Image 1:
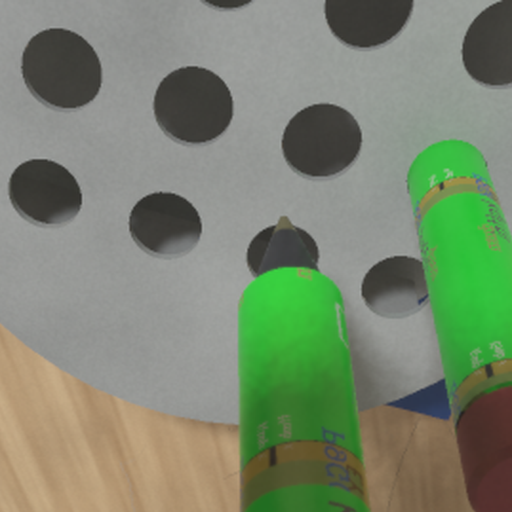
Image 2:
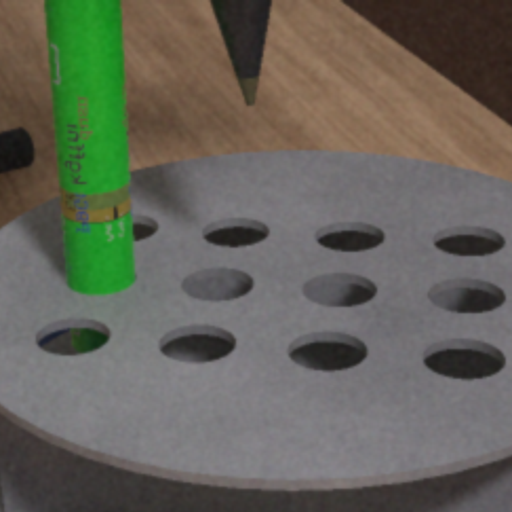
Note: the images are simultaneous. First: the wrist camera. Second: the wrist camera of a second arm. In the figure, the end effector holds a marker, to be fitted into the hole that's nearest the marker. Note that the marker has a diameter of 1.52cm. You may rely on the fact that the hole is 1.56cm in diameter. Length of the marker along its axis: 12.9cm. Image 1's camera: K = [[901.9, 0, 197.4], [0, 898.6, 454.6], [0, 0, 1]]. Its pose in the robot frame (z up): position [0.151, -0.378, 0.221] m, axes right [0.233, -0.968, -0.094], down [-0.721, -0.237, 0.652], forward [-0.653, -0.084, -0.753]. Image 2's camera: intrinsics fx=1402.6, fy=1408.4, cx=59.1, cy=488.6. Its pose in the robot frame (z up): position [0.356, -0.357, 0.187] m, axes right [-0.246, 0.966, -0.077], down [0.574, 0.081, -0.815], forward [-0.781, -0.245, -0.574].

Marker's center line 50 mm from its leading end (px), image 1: (300, 454)
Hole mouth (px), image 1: (321, 143)
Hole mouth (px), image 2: (217, 284)
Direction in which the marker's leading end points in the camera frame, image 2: [0.15, 0.88, 0.45]

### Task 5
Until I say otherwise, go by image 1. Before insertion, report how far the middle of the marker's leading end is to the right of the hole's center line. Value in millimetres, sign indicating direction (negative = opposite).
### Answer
-6.5

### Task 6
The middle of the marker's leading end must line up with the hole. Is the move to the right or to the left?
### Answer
Right
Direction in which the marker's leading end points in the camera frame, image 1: [0.02, -0.75, 0.66]
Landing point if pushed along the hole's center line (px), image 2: (250, 289)

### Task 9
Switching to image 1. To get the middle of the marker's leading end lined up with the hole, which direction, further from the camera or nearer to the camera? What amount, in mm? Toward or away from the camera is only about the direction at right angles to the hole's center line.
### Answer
Further, 3.8 mm

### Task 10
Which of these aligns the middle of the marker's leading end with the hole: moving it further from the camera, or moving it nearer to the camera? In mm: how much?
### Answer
Further, 3.8 mm
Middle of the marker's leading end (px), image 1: (283, 219)
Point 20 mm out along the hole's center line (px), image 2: (216, 197)

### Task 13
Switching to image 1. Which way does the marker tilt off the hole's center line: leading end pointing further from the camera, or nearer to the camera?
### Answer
Nearer
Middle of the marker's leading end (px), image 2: (250, 104)
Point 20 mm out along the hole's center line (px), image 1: (322, 187)
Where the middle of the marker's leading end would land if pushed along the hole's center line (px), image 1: (288, 125)

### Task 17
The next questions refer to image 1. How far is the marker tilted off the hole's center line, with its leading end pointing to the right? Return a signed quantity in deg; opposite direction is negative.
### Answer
-3.6

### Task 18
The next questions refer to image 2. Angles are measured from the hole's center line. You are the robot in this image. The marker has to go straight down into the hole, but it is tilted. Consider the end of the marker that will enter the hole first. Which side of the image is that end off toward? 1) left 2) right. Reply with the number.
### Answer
2
